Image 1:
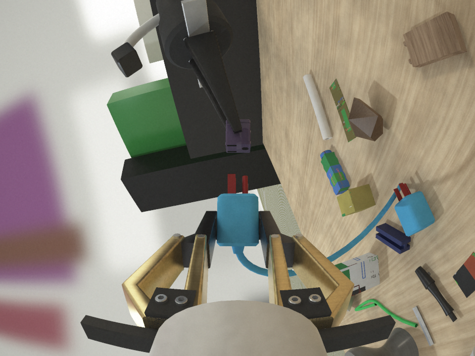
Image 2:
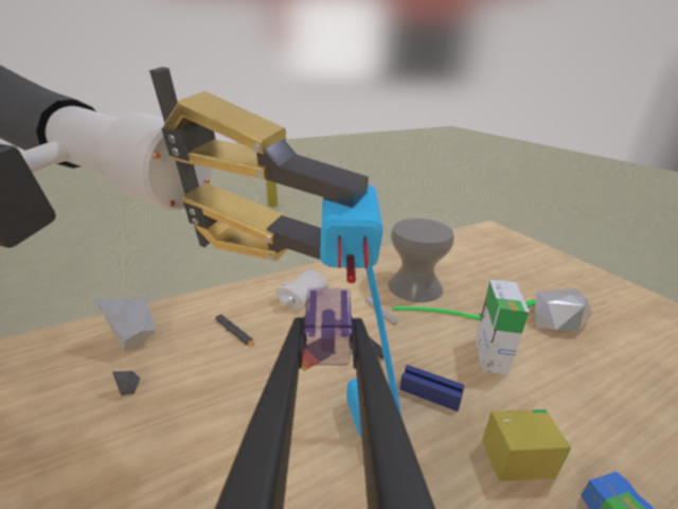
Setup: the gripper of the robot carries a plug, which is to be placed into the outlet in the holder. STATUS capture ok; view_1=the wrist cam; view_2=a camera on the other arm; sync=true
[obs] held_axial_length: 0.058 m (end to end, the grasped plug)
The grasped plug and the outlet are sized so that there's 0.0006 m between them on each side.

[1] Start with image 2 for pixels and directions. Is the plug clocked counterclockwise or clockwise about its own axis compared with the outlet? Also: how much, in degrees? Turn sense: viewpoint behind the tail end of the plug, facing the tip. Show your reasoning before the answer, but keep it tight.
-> Across its tip, its midline runs from x=337, y=271 to x=367, y=272
Matched to the outlet, that would run from x=337, y=272 to x=367, y=272
So it's rolled about 1° counterclockwise
Answer: counterclockwise, 1°
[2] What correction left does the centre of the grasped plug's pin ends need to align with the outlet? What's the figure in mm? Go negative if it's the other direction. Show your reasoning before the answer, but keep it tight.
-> Tip at x=352, y=272, outlet at x=328, y=304
Gap along the axis ≈ 20.3 mm
Pushed straight in, it lands at x=354, y=304
Its miss has a component of 25.8 px right
Scale that way ≈ 2.33 px/mm
Offset = 25.8 / 2.33 = 11.1 mm
Answer: +11.1
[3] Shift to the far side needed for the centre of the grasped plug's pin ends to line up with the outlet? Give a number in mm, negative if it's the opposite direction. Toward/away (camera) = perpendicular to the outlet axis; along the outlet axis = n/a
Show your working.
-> Image 2: tip at x=352, y=272, outlet at x=328, y=304
Image 1: tip at x=238, y=176, outlet at x=238, y=148
Let g be the gap along the axis, d the offset away from image 2's camera, and s the offset to the right in image 2
s ≈ 11.1 mm
In image 2 it looks 15.2 mm out along the axis: 0.75 g - 0.66 d + 0.03 s = 15.2
In image 1 it looks 0.0 mm across the axis (right is positive): 1.0 d - 0.05 s = 0.0
Solving: g = 20.3 mm, d = 0.6 mm
Answer: -0.6
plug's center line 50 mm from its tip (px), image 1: x=238, y=236
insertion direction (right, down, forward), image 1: [0.00, -0.96, 0.28]
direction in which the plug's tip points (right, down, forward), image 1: [0.00, -0.96, 0.28]
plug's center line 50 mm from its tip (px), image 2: x=348, y=212
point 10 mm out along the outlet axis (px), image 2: x=328, y=287
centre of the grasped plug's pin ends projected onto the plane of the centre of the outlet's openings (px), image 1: x=238, y=153
